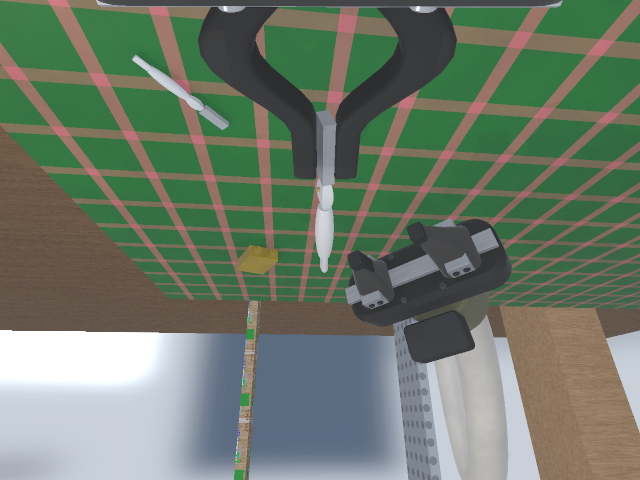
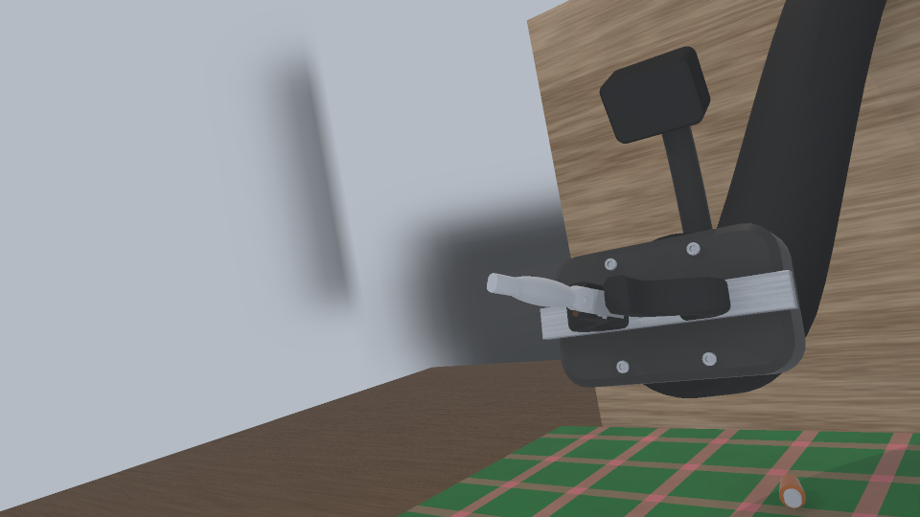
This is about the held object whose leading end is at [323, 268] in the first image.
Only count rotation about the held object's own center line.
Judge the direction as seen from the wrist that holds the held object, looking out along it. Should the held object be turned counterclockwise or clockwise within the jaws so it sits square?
clockwise
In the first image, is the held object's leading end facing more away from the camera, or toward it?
away
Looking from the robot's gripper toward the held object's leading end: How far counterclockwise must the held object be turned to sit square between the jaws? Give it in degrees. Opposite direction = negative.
-17
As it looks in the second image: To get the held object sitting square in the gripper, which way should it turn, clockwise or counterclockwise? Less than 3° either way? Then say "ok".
counterclockwise
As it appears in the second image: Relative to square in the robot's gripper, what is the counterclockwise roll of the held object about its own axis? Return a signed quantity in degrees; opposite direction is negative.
-17
